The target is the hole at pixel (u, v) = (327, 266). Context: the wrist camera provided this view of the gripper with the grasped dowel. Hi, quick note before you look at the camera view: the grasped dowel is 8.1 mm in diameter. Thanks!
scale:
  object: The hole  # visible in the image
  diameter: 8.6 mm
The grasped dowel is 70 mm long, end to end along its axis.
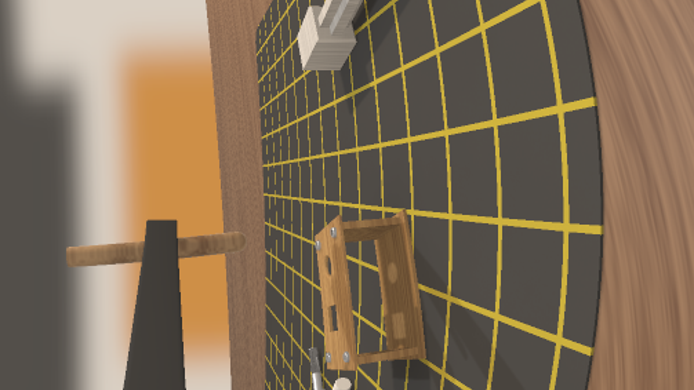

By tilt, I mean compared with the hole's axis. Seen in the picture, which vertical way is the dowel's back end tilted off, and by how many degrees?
Down, 4°
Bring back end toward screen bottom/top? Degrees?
Toward screen top, 4°
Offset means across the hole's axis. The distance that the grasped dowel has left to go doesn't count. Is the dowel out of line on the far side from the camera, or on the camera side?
On the camera side, 8 mm.
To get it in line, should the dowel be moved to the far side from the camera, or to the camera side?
To the far side from the camera, 8 mm.
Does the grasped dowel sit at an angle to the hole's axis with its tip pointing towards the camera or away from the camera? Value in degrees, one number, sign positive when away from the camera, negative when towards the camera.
0
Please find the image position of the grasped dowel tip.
(246, 240)
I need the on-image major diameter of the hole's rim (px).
20
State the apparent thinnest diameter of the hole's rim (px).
6
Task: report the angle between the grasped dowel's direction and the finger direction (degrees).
86
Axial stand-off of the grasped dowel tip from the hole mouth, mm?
35 mm
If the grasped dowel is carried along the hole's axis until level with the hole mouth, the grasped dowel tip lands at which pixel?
(331, 234)
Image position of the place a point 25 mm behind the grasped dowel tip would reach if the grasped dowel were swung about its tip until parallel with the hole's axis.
(183, 243)
